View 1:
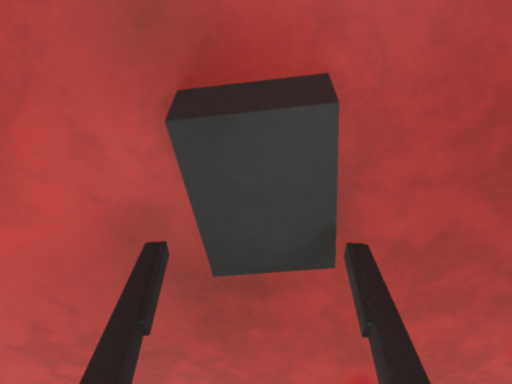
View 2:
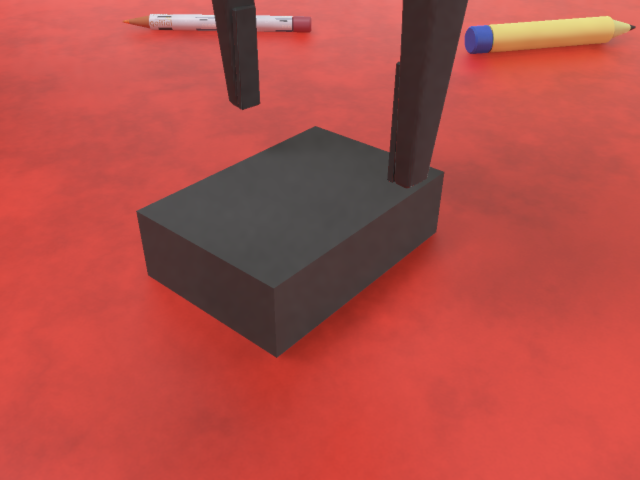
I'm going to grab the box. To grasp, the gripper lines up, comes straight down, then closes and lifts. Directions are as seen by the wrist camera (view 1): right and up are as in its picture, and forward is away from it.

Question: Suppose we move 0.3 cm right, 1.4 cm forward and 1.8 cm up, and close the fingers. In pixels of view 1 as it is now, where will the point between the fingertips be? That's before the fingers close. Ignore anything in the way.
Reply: (263, 197)

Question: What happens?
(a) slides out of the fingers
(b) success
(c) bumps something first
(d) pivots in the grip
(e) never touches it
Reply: b

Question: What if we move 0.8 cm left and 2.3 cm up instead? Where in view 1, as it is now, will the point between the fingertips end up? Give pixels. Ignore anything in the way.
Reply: (234, 184)

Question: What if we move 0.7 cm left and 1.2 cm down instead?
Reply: (237, 283)

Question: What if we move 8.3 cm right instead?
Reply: (488, 248)

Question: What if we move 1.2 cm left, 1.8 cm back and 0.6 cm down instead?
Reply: (217, 276)
